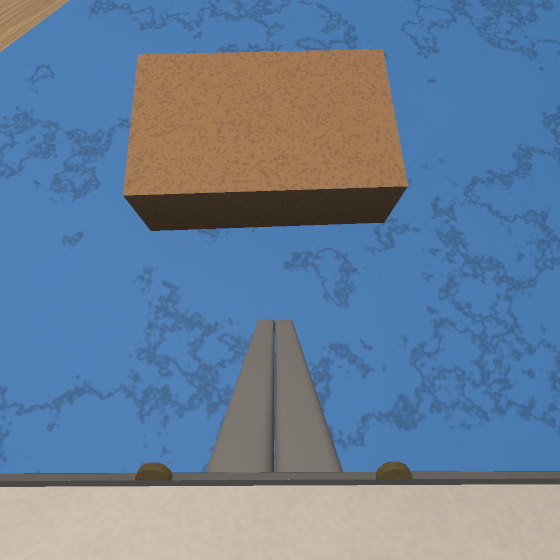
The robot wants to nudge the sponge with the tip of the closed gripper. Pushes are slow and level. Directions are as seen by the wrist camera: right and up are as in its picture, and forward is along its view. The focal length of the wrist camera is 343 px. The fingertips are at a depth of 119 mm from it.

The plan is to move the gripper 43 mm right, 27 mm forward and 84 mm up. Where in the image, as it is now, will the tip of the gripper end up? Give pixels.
[376, 130]

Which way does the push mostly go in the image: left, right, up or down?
up

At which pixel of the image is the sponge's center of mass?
[265, 141]

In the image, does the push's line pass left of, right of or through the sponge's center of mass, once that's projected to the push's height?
Right of it

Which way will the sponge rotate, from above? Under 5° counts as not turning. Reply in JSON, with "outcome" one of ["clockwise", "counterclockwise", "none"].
{"outcome": "counterclockwise"}

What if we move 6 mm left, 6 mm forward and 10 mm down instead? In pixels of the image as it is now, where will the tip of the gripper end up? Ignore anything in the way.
[259, 363]

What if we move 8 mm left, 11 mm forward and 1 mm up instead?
[253, 329]

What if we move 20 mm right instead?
[331, 337]

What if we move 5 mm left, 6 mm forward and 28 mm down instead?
[260, 411]
